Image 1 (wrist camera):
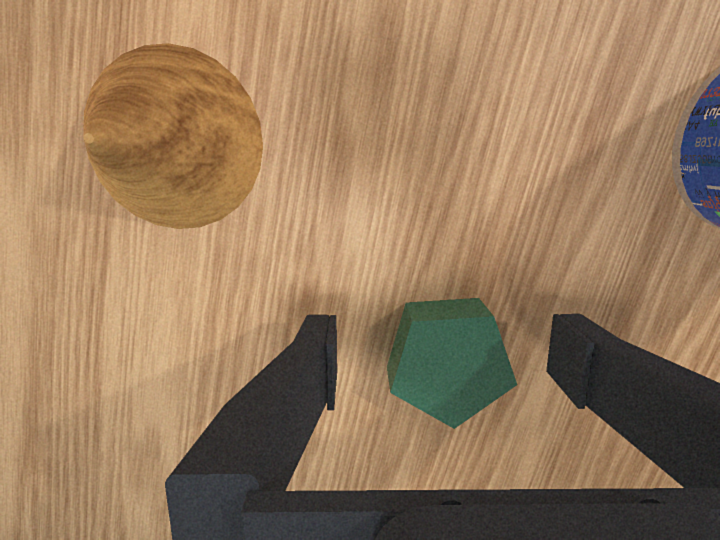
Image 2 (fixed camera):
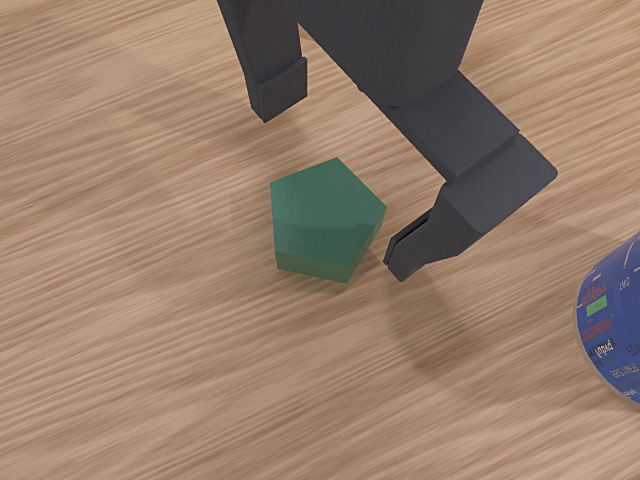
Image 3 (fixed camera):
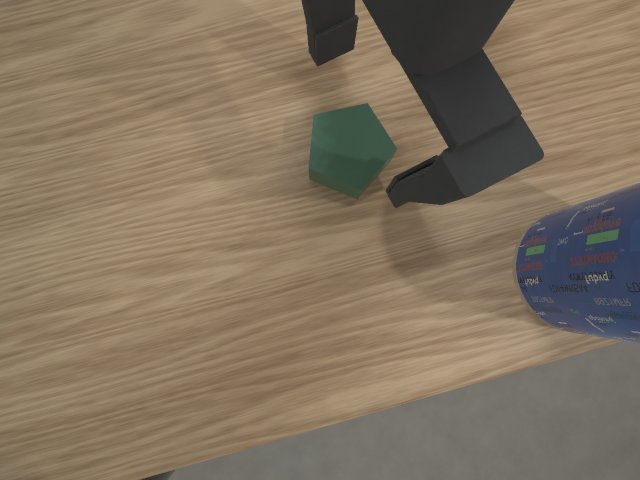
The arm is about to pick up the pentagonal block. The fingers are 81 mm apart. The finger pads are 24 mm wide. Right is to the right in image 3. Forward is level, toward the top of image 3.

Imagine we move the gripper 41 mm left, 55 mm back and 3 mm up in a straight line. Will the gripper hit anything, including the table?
No.
